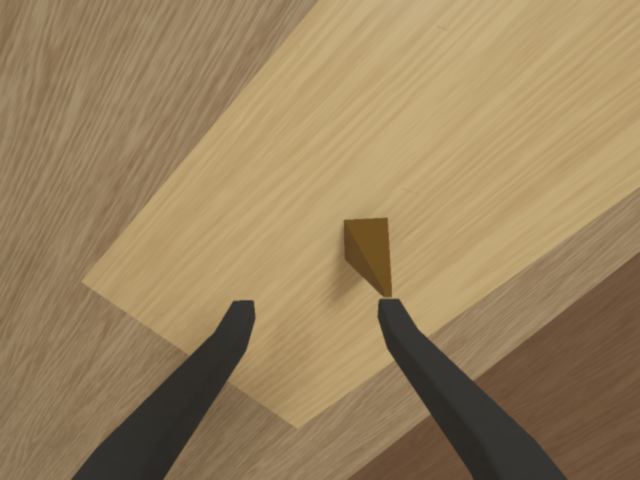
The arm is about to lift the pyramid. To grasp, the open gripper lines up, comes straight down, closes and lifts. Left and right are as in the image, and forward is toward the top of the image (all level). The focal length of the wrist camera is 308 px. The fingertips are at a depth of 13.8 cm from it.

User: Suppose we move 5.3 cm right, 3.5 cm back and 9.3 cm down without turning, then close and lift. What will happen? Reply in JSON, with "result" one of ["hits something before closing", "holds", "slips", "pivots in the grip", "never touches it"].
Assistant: {"result": "holds"}

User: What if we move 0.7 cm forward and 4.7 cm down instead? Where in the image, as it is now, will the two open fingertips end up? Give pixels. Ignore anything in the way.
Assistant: (268, 252) and (363, 251)

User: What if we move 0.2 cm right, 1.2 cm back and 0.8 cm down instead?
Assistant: (263, 322) and (376, 320)

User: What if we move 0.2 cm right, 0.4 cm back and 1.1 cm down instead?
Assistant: (264, 304) and (377, 302)

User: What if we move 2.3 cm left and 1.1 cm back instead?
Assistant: (207, 330) and (326, 329)
